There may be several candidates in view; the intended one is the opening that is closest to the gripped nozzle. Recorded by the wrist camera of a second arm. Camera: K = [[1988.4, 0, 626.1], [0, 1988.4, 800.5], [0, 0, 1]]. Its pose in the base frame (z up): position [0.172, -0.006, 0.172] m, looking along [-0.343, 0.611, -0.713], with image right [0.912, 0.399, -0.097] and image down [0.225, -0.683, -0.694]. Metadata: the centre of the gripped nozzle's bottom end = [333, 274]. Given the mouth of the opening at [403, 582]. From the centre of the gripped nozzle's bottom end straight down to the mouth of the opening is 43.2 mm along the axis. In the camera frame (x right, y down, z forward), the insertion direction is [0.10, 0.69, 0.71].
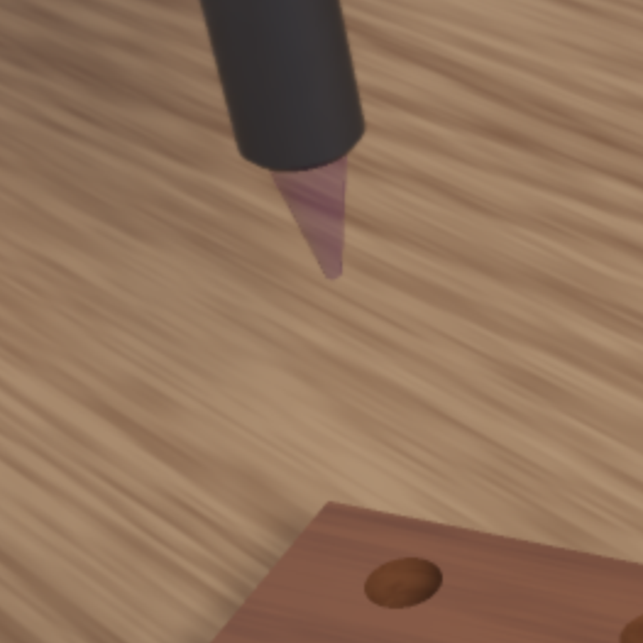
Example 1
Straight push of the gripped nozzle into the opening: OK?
Yes. It's lined up and straight, so slide it straight in.

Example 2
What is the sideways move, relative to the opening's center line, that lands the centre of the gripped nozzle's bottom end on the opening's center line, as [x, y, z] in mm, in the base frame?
[0.1, -0.2, 0.0]

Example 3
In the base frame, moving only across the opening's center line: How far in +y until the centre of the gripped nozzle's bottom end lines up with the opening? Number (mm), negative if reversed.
-0.2

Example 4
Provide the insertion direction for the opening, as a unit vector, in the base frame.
[0.00, 0.00, -1.00]

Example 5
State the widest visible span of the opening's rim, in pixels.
79 px

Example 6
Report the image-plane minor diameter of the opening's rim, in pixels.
49 px

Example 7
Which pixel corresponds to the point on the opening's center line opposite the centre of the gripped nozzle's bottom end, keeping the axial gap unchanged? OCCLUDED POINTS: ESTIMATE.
[333, 275]

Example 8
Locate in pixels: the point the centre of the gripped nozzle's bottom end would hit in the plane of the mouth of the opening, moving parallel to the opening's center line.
[403, 581]
